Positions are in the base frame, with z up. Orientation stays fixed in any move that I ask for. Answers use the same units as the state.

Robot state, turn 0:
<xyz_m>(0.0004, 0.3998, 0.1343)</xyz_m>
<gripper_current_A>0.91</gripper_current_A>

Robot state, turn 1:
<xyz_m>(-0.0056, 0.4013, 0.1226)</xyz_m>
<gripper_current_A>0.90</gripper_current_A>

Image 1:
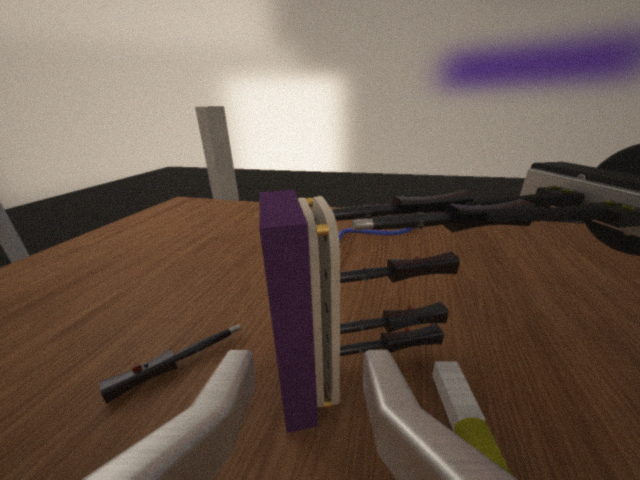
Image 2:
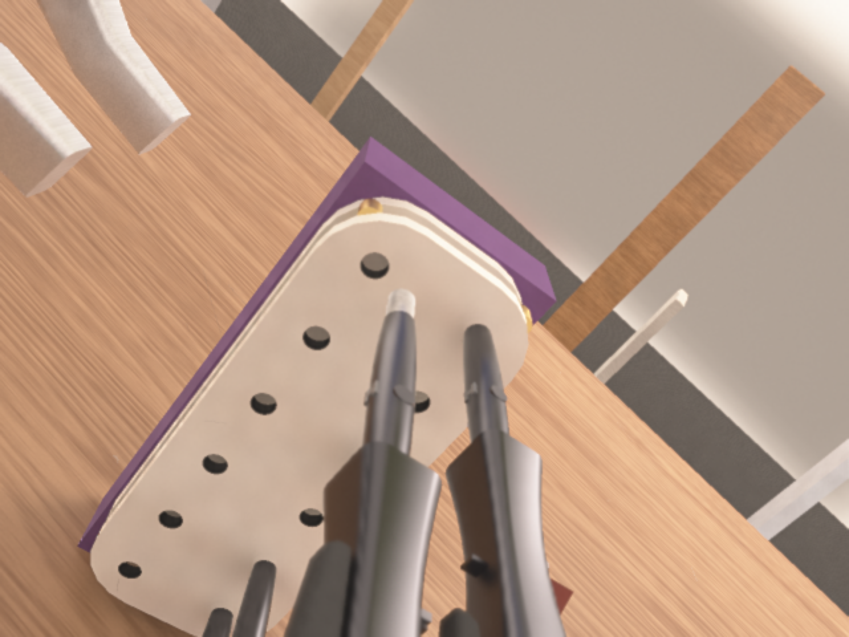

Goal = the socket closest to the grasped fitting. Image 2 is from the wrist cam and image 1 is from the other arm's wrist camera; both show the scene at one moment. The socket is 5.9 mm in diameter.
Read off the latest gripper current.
0.90 A
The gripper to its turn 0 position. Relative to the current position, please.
(0.0060, -0.0015, 0.0117)
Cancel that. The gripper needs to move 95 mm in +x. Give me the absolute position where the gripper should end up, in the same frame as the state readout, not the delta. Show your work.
Now at (-0.0056, 0.4013, 0.1226)
Move by (0.0950, 0.0000, 0.0000)
x: -0.0056 + 0.0950 = 0.0894
y: 0.4013 + 0.0000 = 0.4013
z: 0.1226 + 0.0000 = 0.1226
Final answer: (0.0894, 0.4013, 0.1226)
